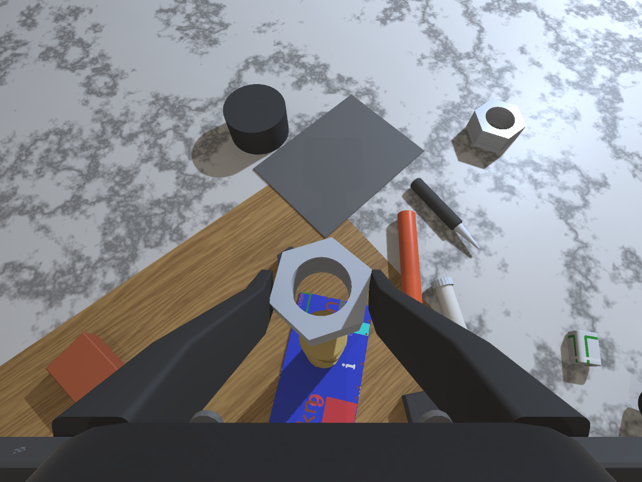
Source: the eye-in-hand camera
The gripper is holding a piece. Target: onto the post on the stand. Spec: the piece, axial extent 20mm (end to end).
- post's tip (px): (323, 334)
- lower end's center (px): (321, 298)
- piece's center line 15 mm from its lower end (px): (321, 289)
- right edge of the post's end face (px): (345, 334)
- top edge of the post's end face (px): (322, 311)
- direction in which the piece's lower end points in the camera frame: [0.02, 0.40, 0.92]
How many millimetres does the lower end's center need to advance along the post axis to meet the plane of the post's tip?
Hard to tell when looking along the axis: roughly 2 to 20 mm. A look from the side would settle it.
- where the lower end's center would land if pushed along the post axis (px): (322, 302)
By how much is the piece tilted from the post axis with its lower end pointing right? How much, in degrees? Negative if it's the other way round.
1
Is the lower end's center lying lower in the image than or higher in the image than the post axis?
higher
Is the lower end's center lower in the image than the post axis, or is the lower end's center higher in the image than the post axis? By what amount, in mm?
15.0 mm higher
